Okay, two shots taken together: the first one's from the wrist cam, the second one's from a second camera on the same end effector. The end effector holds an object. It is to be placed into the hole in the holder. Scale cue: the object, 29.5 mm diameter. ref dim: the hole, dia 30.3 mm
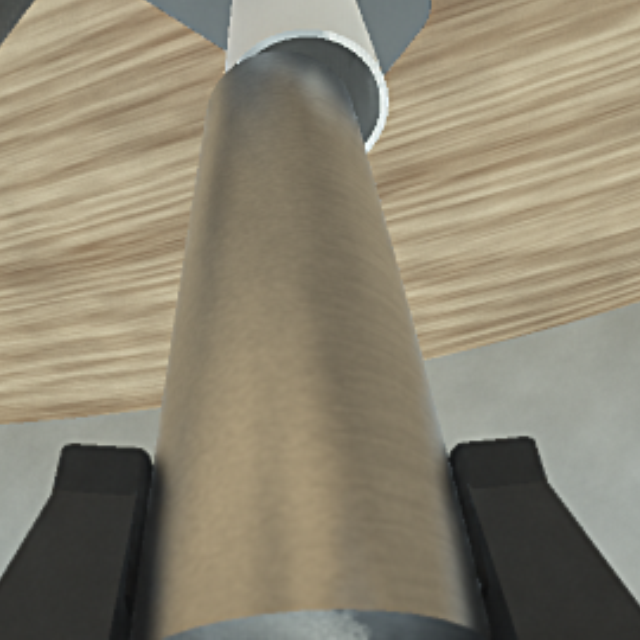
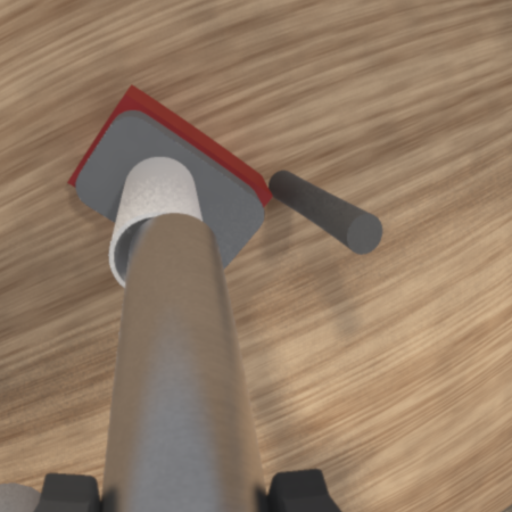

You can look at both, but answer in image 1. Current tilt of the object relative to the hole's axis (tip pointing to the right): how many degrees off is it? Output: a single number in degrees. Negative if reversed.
0

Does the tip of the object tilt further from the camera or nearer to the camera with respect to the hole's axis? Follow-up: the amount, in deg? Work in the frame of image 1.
3° further

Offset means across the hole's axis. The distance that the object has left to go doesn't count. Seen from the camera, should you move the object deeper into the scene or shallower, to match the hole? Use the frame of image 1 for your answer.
Shallower

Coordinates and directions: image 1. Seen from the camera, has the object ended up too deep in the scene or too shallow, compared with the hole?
Too deep

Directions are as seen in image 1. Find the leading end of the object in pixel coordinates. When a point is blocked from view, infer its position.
[280, 120]

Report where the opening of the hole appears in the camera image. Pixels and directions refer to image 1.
[305, 107]

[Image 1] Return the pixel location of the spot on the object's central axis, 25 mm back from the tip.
[283, 181]

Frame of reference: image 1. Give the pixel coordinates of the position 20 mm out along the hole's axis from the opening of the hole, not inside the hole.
[311, 158]

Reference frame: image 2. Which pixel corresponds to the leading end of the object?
[174, 253]

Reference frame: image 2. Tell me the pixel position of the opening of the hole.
[158, 258]

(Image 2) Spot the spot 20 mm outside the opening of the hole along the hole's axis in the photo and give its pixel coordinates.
[158, 290]

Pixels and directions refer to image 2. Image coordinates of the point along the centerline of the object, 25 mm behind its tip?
[176, 298]

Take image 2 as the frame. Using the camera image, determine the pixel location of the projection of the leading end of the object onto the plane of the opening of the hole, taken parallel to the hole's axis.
[174, 252]

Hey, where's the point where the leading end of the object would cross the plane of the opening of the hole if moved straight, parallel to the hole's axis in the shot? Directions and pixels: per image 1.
[279, 118]
